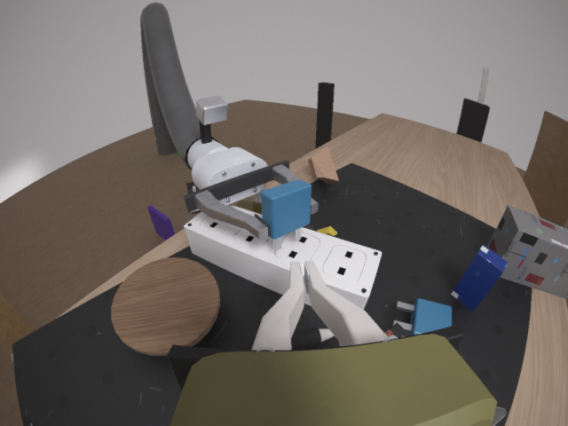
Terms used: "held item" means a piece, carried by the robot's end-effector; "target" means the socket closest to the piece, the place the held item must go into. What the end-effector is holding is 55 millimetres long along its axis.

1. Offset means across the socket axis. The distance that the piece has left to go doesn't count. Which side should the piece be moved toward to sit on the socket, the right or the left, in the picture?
right

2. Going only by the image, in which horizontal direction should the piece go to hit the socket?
Rightward

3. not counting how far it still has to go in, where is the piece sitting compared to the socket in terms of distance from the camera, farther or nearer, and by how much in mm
nearer, 3.6 mm

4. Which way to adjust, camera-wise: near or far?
Far.

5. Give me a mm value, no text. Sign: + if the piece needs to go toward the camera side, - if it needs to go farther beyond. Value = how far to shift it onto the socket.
-3.6

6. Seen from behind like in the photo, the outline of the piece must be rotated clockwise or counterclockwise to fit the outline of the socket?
counterclockwise

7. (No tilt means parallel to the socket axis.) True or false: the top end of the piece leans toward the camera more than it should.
False
